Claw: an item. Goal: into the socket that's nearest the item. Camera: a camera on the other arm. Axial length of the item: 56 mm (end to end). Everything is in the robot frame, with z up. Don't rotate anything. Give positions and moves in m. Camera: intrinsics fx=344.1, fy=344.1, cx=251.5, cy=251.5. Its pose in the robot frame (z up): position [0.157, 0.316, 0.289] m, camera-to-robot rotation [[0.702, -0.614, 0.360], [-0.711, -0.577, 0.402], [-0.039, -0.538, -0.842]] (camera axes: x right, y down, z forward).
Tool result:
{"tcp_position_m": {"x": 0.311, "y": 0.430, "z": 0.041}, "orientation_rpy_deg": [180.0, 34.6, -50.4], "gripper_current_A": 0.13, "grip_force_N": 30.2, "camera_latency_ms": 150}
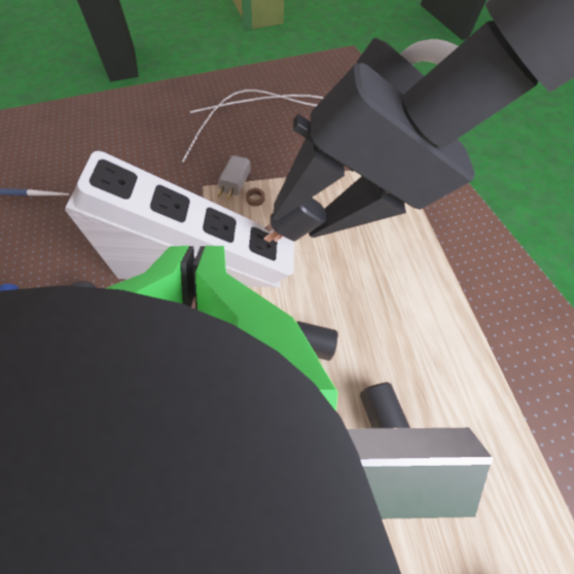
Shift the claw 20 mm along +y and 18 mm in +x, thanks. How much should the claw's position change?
{"x": 0.018, "y": 0.020, "z": 0.000}
